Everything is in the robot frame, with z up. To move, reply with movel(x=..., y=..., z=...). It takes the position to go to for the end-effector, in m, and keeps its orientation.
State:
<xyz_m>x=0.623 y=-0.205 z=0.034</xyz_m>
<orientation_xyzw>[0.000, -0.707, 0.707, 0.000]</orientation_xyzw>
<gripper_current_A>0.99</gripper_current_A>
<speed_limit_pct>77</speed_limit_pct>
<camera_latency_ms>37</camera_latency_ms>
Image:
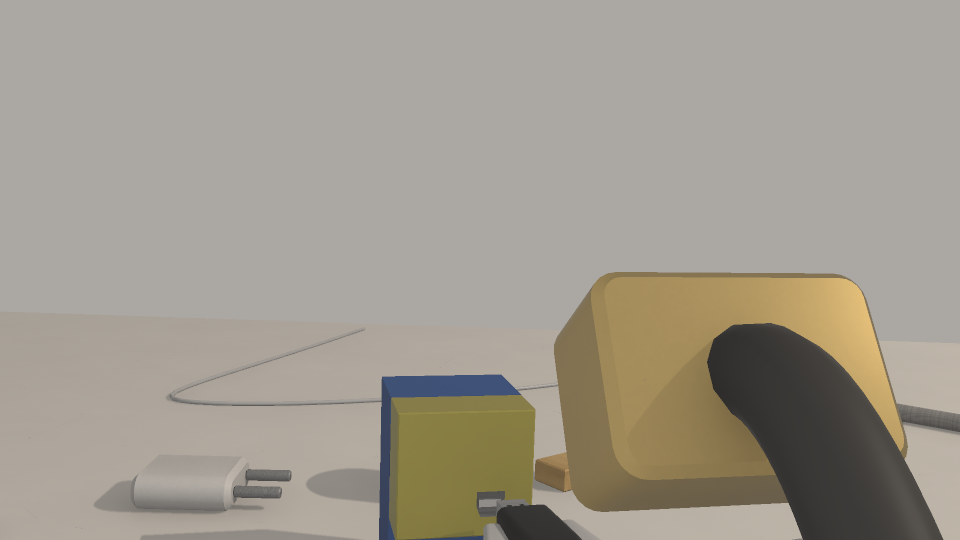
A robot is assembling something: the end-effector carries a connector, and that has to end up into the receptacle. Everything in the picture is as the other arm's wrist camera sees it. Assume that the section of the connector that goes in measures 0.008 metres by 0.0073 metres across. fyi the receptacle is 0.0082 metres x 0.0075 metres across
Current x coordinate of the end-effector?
0.623 m
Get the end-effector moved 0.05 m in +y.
movel(x=0.623, y=-0.155, z=0.034)
